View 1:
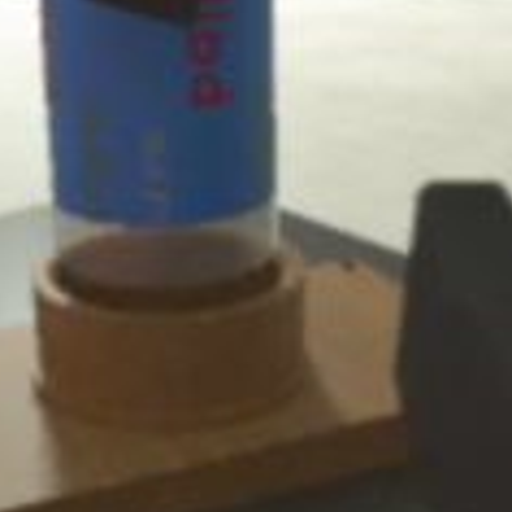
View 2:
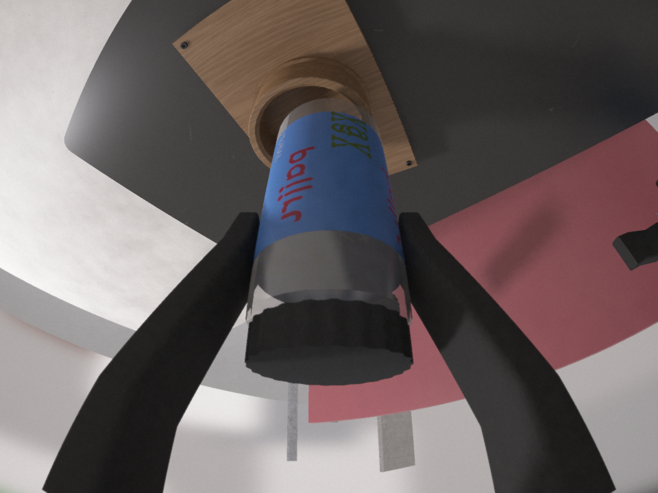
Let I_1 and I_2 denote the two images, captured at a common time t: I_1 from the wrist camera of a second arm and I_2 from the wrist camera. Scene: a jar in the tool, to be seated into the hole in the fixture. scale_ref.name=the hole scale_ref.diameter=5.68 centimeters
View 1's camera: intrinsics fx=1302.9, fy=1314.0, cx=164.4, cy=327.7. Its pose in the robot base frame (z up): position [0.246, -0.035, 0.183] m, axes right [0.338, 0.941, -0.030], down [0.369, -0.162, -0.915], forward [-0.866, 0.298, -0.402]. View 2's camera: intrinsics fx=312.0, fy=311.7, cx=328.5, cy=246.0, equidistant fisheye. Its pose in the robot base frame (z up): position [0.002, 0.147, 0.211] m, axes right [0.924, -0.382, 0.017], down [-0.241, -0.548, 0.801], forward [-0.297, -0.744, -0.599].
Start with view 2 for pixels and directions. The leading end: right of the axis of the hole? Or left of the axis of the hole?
Right
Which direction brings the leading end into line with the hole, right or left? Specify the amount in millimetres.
Left, 9.5 mm
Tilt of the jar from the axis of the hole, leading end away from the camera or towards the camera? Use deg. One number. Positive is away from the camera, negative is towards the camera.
-1
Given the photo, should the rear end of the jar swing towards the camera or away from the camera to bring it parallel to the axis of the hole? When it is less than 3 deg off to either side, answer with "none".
none
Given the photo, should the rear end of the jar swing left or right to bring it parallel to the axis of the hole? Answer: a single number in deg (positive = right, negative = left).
+1
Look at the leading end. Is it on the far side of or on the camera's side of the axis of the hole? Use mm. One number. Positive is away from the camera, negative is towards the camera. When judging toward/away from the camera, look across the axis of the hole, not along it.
-0.4
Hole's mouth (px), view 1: x=168, y=265
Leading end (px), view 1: x=166, y=253
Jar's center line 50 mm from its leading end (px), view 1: x=158, y=41
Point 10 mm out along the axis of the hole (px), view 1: x=167, y=227
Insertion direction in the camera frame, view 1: [0.03, 0.92, 0.40]
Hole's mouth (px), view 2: x=311, y=135
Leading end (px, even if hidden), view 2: x=328, y=141
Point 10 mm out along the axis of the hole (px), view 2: x=310, y=145
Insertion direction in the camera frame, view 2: [-0.02, -0.80, 0.60]
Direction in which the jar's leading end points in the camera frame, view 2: [0.00, -0.81, 0.59]
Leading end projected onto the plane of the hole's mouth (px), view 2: x=328, y=134
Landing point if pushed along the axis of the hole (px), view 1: x=167, y=279
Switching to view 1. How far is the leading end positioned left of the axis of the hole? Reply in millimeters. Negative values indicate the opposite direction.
+0.4
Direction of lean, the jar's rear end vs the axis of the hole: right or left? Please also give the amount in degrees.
0 deg
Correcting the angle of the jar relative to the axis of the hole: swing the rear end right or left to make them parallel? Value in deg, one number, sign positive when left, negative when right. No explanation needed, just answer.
0
